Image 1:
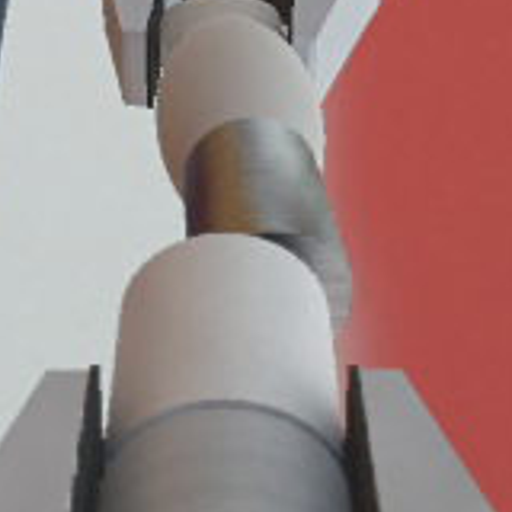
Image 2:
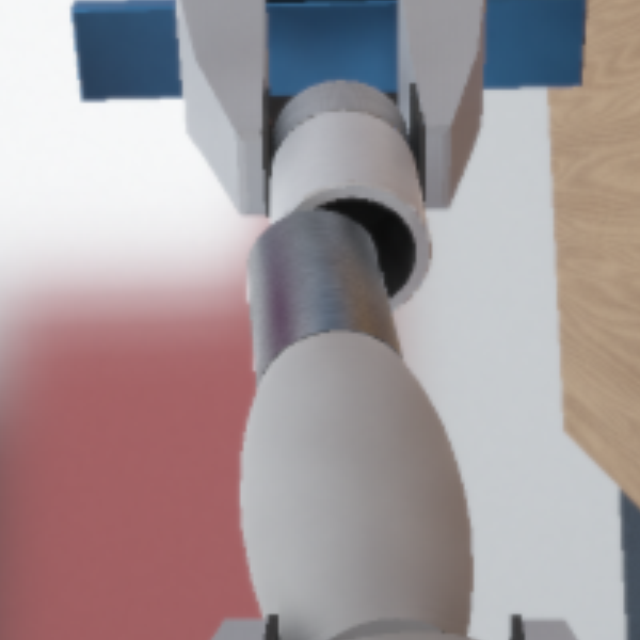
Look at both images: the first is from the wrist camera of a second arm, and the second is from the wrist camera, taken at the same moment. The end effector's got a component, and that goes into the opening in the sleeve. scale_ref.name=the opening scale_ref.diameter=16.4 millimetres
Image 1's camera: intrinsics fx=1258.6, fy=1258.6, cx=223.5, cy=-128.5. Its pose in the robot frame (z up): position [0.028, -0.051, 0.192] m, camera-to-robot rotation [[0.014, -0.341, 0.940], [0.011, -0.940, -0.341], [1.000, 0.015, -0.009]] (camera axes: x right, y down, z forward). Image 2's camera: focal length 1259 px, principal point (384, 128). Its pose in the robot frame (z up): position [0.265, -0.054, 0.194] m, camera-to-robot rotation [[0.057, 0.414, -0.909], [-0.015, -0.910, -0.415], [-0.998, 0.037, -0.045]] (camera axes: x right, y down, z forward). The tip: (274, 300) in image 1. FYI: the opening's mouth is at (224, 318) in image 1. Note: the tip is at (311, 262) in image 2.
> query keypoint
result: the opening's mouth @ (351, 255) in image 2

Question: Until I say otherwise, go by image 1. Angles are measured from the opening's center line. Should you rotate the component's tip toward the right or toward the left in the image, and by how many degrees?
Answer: Toward the left, 5°
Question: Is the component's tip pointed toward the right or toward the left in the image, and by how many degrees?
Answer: Toward the right, 5°
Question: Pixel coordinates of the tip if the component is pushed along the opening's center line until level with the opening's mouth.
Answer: (274, 314)
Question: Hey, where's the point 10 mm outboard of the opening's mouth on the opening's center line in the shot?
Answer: (224, 254)
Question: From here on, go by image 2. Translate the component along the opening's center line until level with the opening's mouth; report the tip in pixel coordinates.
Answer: (311, 254)
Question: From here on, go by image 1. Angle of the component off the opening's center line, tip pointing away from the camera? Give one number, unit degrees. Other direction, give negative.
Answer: -4
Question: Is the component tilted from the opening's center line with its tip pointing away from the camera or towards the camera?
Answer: Towards
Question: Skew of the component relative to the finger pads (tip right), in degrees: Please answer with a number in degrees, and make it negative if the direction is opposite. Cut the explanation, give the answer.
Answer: 9
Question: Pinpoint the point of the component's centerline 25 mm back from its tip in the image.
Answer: (249, 174)
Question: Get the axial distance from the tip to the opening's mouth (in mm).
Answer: 2
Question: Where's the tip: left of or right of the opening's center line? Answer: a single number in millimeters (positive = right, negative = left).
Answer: 5
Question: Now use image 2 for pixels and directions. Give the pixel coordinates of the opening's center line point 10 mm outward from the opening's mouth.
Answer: (355, 298)
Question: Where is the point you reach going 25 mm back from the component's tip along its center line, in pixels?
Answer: (335, 398)
